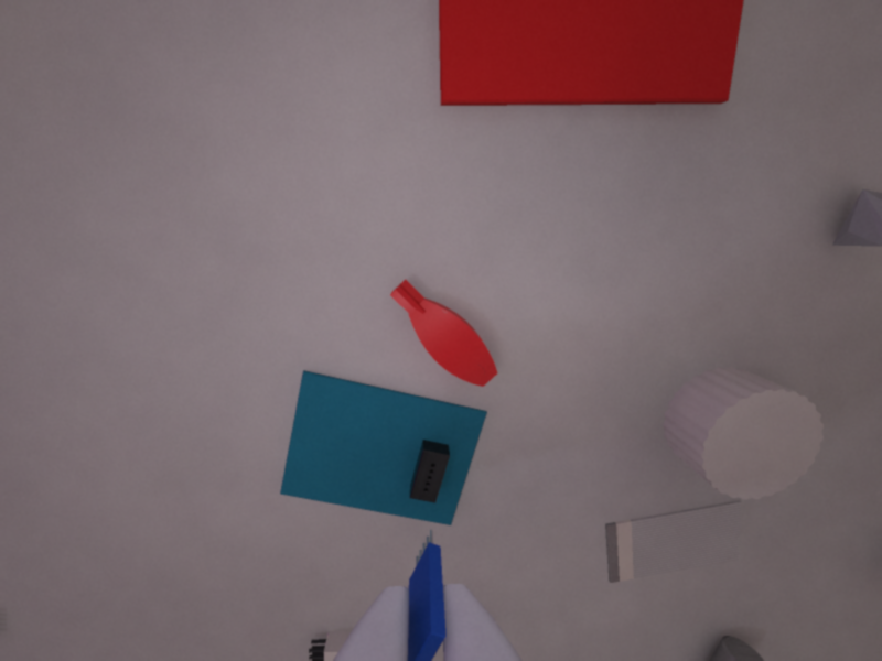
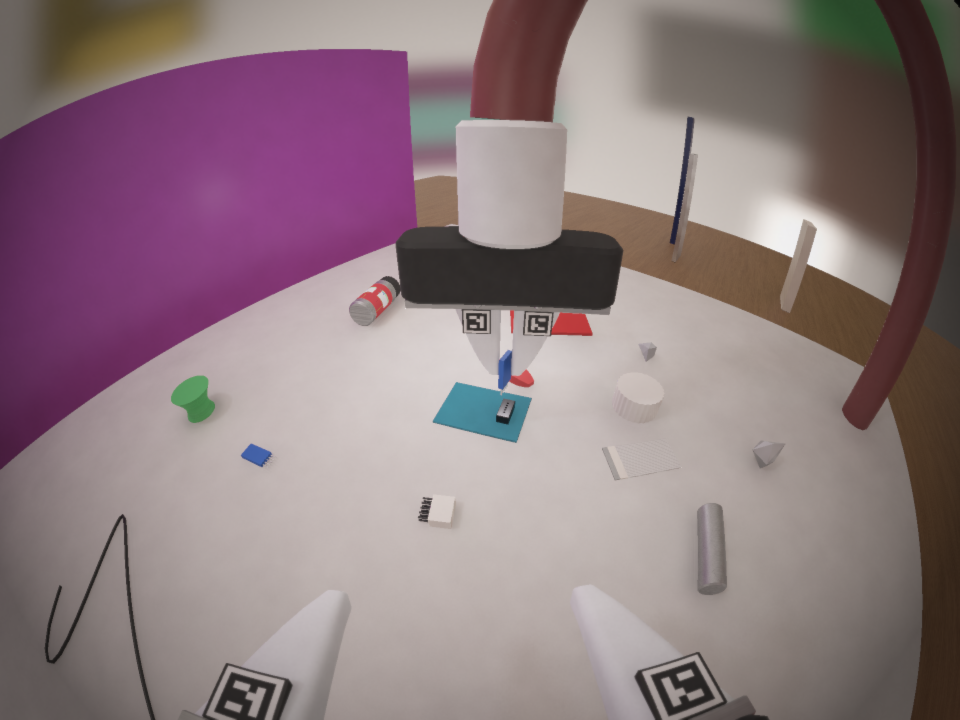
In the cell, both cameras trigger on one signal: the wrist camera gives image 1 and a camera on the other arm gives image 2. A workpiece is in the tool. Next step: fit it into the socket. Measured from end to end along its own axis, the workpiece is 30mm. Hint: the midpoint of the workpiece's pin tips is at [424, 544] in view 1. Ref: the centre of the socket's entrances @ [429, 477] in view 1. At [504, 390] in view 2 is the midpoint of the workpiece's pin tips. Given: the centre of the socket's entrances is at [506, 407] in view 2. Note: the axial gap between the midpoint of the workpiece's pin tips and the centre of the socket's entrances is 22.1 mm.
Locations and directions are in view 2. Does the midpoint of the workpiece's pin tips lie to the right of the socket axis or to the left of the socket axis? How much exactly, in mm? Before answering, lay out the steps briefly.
Leading end at [504, 390], socket at [506, 407]
Gap along the axis ≈ 22.1 mm
Pushed straight in, it lands at [503, 413]
Its miss has a component of 2.6 px left
Scale that way ≈ 1.35 px/mm
Offset = 2.6 / 1.35 = 1.9 mm
Answer: left, 1.9 mm
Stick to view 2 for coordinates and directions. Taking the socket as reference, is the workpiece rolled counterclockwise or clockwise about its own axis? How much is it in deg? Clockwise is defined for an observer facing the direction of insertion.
clockwise, 10°
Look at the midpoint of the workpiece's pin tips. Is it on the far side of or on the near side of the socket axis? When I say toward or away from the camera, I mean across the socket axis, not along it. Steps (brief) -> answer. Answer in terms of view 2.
View 2: leading end at [504, 390], socket at [506, 407]
View 1: leading end at [424, 544], socket at [429, 477]
Let g be the gap along the axis, d the offset away from view 2's camera, and s the offset to the right in view 2
s ≈ -1.9 mm
In view 2 it looks 11.9 mm out along the axis: 0.73 g + 0.69 d = 11.9
In view 1 it looks 18.0 mm out along the axis: 0.59 g - 0.8 d + 0.03 s = 18.0
Solving: g = 22.2 mm, d = -6.2 mm
Answer: near side
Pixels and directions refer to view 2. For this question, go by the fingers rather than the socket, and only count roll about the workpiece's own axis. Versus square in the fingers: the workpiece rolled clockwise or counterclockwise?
clockwise
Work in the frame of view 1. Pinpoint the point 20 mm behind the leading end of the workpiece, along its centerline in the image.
[425, 611]
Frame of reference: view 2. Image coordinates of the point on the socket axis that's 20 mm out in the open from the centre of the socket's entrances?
[507, 387]
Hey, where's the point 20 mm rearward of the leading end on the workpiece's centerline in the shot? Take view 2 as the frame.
[505, 367]
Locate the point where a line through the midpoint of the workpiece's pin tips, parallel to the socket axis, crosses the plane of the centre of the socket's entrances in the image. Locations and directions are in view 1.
[423, 493]
